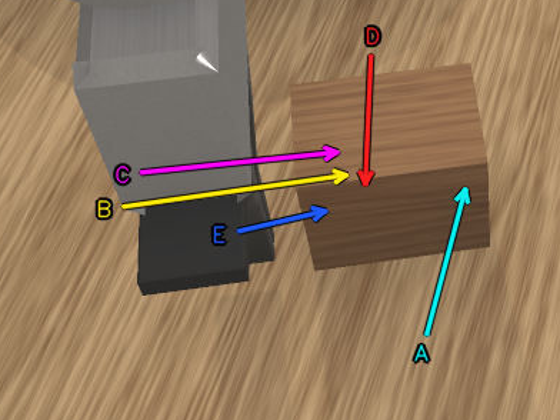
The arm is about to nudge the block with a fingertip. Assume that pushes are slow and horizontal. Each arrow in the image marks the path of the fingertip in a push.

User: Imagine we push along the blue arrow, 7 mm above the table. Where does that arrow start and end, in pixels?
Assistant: From (239, 231) to (325, 211)

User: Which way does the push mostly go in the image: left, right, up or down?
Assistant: right

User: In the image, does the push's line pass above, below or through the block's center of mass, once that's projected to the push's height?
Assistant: Through it

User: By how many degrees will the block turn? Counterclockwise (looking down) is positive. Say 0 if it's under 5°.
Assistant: 0
